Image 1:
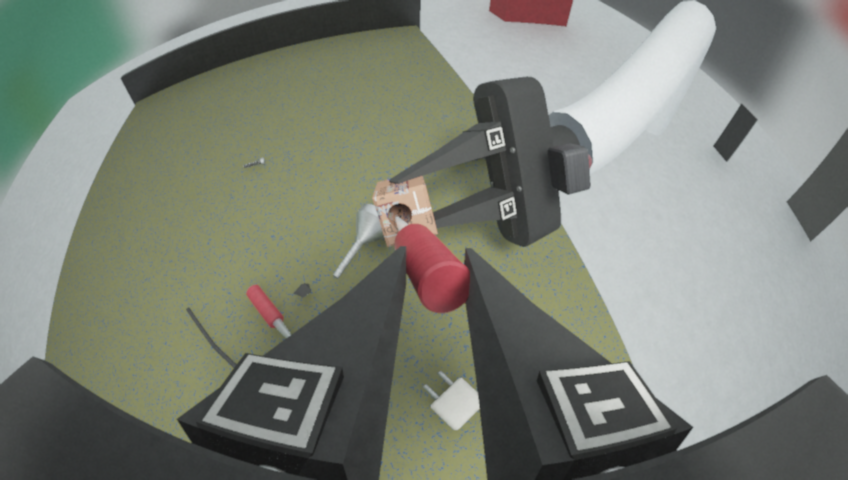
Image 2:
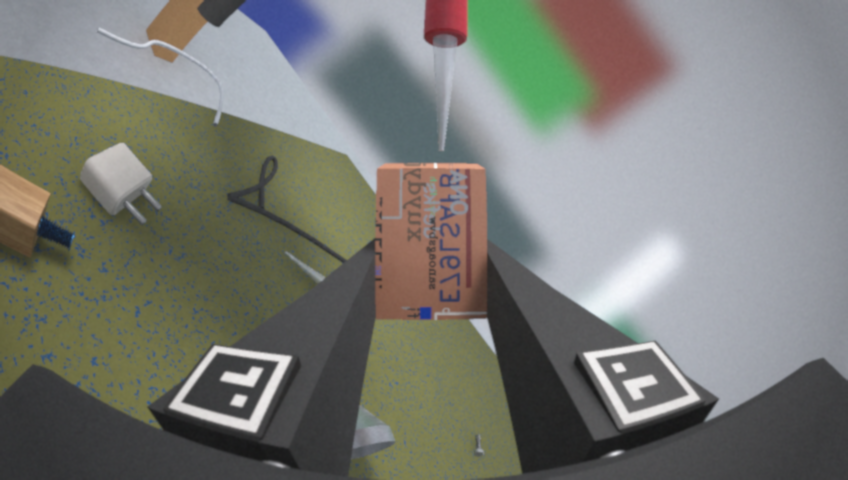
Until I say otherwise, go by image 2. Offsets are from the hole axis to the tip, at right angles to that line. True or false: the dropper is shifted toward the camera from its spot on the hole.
False
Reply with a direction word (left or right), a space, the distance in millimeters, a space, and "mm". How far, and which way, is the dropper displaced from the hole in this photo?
right 2 mm
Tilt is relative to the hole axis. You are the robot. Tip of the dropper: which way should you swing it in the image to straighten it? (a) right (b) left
a
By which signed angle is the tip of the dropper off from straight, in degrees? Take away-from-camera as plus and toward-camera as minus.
+11°
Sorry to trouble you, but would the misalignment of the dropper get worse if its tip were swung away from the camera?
Yes
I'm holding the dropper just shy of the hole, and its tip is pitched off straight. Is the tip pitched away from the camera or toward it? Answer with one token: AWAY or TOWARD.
AWAY
